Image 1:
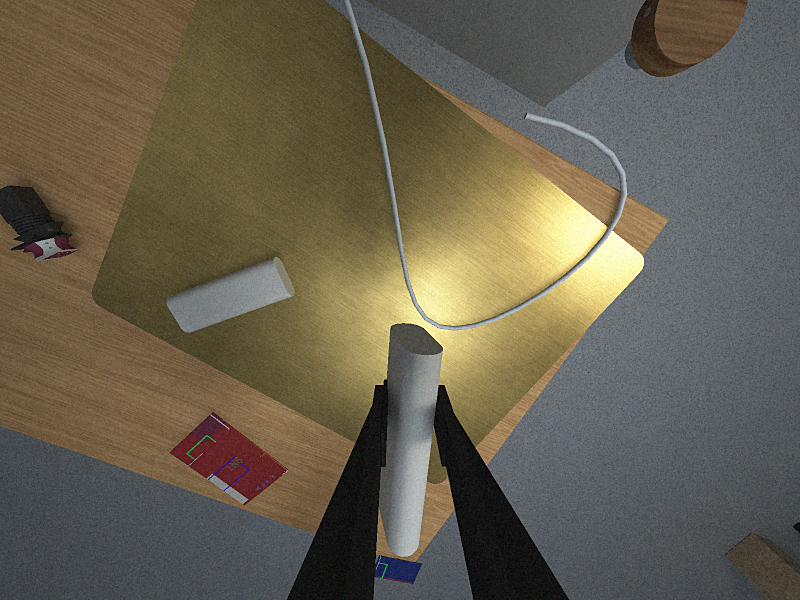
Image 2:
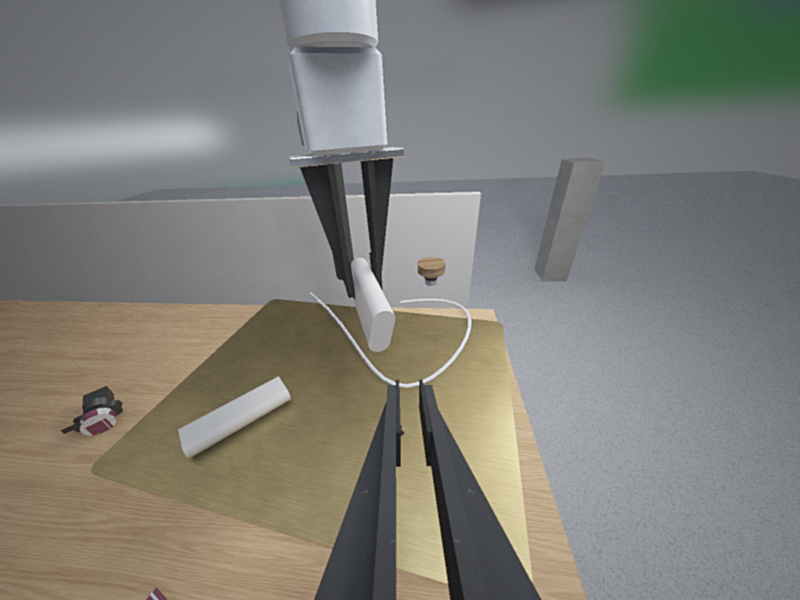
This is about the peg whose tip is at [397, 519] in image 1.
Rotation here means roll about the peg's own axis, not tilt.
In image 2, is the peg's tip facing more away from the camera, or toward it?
Toward
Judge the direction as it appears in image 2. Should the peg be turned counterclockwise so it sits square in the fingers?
Yes
